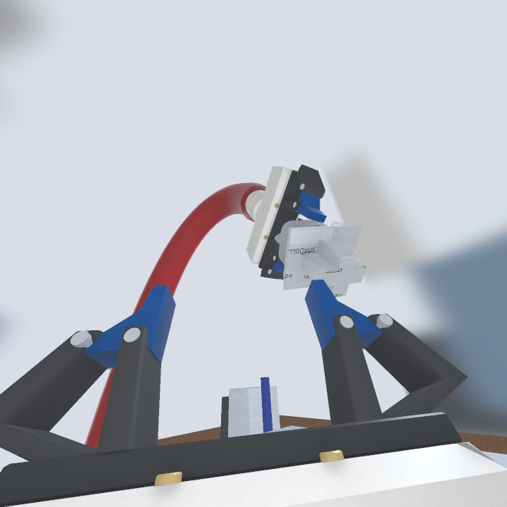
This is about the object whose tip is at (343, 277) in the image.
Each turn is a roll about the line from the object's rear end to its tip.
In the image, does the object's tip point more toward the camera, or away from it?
toward
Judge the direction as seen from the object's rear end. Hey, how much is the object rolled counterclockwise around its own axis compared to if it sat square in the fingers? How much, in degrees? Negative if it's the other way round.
-16
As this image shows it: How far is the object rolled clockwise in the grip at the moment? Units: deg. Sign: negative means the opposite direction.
-16
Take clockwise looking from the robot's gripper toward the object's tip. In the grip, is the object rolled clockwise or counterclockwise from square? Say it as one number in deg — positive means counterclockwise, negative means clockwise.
-16
